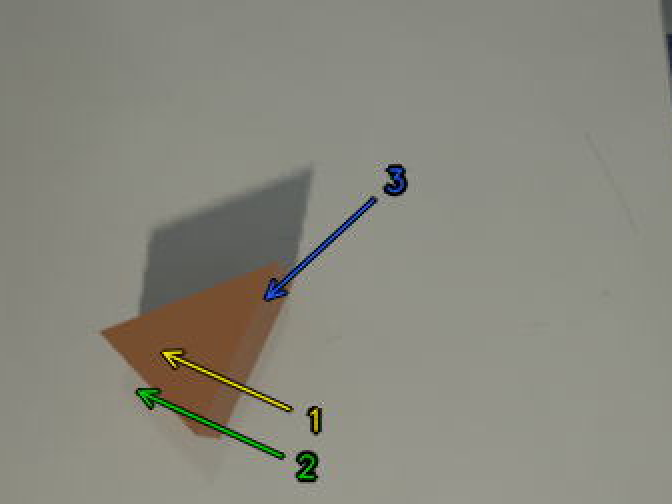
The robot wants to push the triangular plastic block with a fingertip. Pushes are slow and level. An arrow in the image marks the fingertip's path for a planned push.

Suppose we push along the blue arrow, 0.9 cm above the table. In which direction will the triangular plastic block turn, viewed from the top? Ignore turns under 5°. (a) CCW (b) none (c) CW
b
